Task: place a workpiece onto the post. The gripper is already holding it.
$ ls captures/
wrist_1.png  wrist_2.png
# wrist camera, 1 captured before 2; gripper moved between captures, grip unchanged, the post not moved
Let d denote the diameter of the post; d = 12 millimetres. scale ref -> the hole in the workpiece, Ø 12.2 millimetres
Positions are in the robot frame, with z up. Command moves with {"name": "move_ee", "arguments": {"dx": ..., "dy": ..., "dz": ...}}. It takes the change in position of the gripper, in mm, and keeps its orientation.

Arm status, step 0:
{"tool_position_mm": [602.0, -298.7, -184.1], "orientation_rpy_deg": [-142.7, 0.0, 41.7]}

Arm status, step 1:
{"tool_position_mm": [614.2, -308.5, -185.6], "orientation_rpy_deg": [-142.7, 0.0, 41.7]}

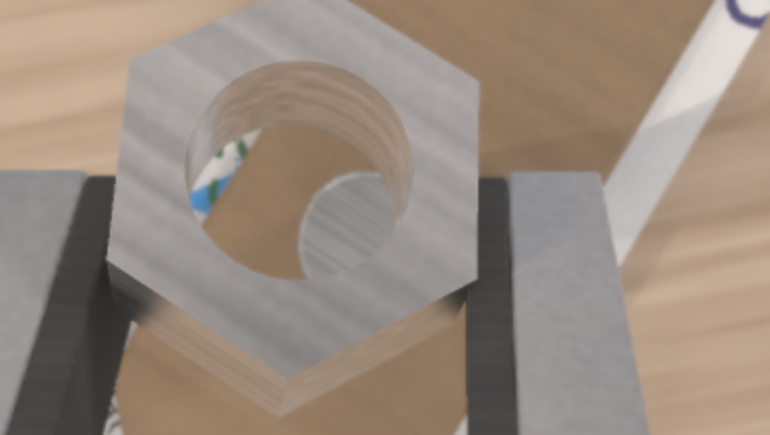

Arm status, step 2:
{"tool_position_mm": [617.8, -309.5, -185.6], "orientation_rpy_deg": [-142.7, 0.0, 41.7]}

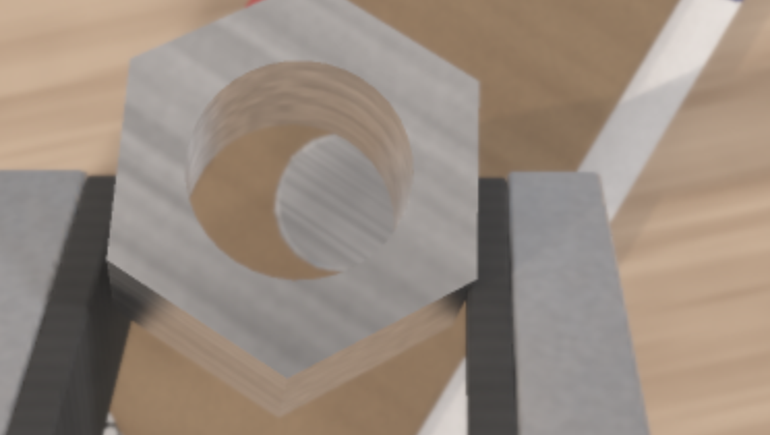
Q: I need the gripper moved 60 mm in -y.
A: {"name": "move_ee", "arguments": {"dx": 0.0, "dy": -60.0, "dz": 0.0}}
